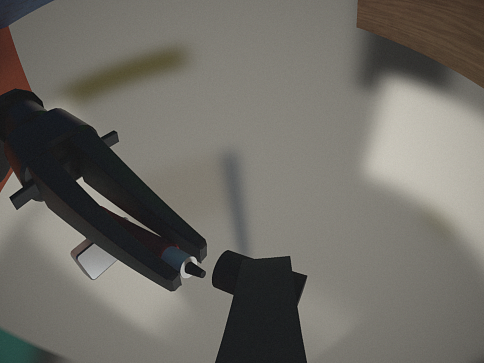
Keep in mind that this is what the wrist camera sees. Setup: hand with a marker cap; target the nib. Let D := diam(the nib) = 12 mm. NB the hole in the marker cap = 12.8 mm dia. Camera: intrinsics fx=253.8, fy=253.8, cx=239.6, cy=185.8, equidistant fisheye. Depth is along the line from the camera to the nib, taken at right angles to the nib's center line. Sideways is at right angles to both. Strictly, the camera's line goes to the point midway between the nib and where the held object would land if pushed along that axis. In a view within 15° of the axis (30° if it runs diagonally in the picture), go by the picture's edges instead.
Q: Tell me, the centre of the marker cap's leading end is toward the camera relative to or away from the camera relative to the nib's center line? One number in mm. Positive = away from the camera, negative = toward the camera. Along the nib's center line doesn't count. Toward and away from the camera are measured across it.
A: -7.4
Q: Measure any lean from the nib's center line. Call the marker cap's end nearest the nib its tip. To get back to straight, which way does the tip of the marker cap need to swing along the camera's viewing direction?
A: Away from the camera
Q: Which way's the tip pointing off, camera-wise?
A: Toward the camera.
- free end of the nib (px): [203, 274]
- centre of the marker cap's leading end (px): [221, 268]
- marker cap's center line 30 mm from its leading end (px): [295, 294]
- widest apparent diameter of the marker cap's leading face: 40 px
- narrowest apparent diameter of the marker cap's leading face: 14 px
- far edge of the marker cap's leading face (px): [227, 271]
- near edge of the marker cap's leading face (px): [214, 264]
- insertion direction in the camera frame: [-0.83, -0.17, 0.53]
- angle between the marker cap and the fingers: 67.7°
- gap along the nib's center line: 11.5 mm
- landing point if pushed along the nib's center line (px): [199, 259]
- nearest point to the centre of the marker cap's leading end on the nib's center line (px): [224, 284]
